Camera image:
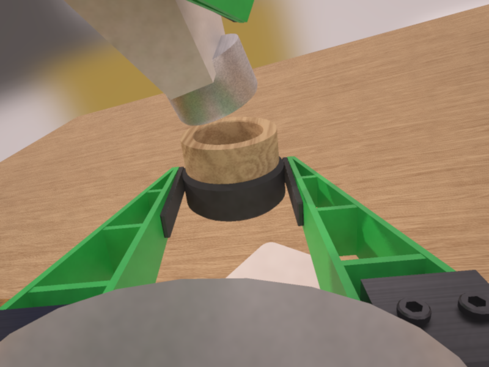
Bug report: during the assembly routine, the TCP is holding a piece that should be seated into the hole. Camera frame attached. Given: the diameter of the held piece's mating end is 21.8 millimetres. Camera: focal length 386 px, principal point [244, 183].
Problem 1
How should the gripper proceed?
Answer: Tilt the piece's tail end 18° to the right and 6° away from the viewer, pivoting on its tip. Move the piece 1.5 mm to the right and 20.3 mm away from the viewer. Then guide it straight in.
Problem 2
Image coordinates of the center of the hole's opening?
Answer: [228, 131]
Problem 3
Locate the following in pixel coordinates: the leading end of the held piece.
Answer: [219, 102]
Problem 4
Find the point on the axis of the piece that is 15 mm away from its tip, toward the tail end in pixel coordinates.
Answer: [191, 47]
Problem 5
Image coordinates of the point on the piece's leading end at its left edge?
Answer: [183, 119]
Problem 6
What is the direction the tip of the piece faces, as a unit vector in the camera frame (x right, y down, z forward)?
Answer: [0.39, 0.76, 0.52]
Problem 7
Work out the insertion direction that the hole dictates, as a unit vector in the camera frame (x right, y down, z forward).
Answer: [0.10, 0.89, 0.44]
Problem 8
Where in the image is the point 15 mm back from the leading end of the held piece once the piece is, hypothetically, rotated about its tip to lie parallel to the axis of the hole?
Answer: [211, 40]
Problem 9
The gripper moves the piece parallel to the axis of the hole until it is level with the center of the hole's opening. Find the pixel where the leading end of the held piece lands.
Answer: [226, 155]
